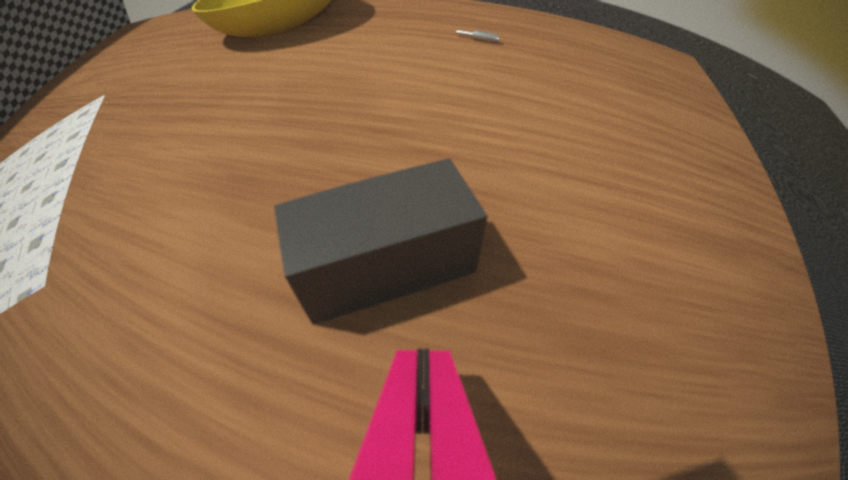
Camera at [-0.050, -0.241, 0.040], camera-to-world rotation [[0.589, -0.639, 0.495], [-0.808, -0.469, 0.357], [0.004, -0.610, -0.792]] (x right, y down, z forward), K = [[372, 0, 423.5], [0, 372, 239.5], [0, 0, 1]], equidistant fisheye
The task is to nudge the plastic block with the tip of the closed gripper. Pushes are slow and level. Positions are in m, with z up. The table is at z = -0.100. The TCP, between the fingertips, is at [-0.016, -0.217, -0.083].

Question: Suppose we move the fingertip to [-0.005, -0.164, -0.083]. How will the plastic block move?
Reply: It slides, and turns clockwise by about 25° (seen from above).

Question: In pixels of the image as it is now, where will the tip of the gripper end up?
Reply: [333, 265]
